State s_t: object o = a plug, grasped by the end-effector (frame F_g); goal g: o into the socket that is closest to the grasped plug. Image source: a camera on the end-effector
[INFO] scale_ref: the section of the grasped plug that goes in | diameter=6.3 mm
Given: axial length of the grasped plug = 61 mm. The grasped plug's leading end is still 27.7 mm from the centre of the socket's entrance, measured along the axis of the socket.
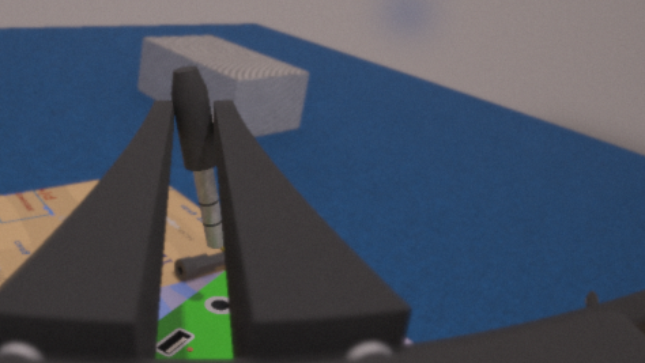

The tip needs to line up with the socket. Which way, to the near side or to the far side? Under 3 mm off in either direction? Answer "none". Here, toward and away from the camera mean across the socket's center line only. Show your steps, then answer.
Tip at (216, 245), socket at (220, 305)
Gap along the axis ≈ 27.7 mm
Pushed straight in, it lands at (209, 311)
Its miss has a component of 7.0 px to the near side
Scale that way ≈ 1.63 px/mm
Offset = 7.0 / 1.63 = 4.3 mm
Answer: far side

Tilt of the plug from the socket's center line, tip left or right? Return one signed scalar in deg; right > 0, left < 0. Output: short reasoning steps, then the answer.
Tip at (216, 245)
50 mm back along its center line: (191, 103)
If it were straight, that would be at (230, 101)
The difference has a component of 38.8 px left
At about 3.33 px/mm, that's 38.8 / 3.33 = 11.7 mm
Its tail end leans asin(11.7 / 50) = 14° that way, so its tip points right
Answer: +14

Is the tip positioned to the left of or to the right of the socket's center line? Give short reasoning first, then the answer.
Tip at (216, 245), socket at (220, 305)
Gap along the axis ≈ 27.7 mm
Pushed straight in, it lands at (209, 311)
Its miss has a component of 9.7 px left
Scale that way ≈ 2.84 px/mm
Offset = 9.7 / 2.84 = 3.4 mm
Answer: left

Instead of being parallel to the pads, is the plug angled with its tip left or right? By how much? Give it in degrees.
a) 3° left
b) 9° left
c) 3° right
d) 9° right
d
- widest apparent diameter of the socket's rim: 19 px
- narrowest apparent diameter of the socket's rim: 11 px
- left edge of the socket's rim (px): (210, 304)
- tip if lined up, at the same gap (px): (227, 240)
